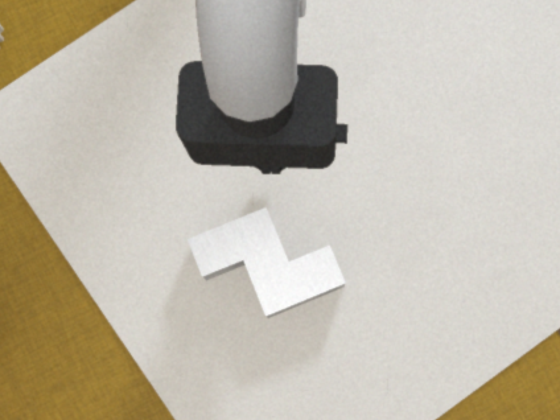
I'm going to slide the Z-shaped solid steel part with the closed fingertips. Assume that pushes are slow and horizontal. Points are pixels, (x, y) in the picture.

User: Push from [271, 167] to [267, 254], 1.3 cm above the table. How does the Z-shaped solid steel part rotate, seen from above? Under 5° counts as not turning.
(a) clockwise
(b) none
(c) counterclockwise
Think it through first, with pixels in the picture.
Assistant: In the picture, it goes mostly down.
The center of mass is at [266, 263].
The push's line passes through the center of mass.
Pushing down, through the center of mass, slides it with almost no turn.
Answer: b
